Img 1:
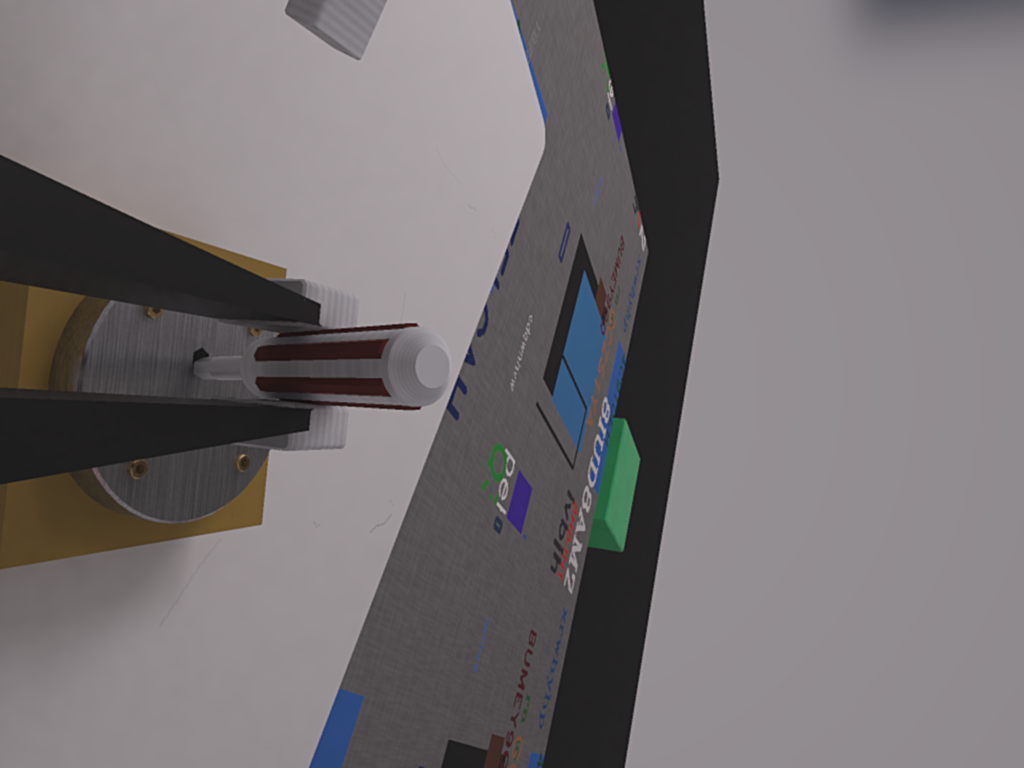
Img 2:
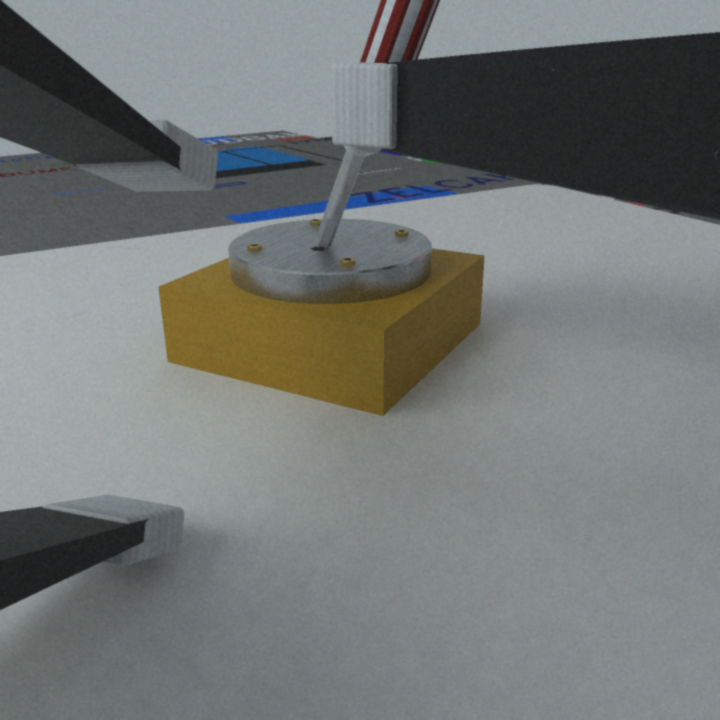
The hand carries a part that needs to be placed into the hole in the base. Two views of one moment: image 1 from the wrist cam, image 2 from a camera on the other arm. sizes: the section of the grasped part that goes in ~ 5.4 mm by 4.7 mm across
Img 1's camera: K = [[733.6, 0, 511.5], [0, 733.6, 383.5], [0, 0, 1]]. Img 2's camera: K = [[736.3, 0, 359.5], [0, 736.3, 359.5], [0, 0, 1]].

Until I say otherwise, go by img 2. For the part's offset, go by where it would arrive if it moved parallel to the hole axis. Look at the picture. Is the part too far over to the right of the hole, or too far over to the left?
right
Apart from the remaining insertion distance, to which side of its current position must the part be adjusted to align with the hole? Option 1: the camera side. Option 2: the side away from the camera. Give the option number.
1
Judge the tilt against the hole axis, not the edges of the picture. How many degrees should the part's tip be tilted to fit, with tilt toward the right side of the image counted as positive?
19°
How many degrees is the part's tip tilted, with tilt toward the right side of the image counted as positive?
-19°
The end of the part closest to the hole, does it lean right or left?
It leans left.
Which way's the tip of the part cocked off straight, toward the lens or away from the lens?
Away
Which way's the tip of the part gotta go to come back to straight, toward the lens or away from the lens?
Toward
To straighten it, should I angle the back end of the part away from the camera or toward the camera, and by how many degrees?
Away from the camera, 14 degrees
